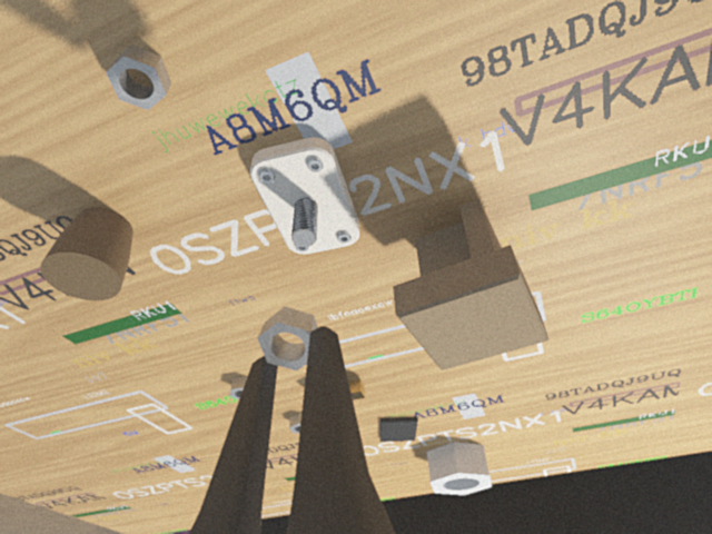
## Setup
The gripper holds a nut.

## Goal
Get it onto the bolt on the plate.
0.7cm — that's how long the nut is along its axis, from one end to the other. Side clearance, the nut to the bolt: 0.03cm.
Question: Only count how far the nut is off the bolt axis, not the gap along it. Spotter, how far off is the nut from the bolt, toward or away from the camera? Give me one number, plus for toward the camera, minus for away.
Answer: +5 mm
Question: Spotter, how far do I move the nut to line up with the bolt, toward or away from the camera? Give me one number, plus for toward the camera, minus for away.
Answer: -5 mm
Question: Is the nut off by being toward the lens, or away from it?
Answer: Toward the lens, 5 mm.
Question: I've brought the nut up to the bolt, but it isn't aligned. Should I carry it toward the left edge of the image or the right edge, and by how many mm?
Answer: The right edge, 1 mm
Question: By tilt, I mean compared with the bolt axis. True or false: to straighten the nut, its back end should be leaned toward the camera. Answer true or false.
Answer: false
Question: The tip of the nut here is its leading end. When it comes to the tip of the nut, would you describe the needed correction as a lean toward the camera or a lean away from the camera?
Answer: Toward
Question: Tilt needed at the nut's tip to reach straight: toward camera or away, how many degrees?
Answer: Toward, 17°
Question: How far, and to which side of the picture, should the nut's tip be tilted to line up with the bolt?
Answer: 10° to the left
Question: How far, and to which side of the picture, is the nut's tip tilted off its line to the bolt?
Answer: 10° to the right
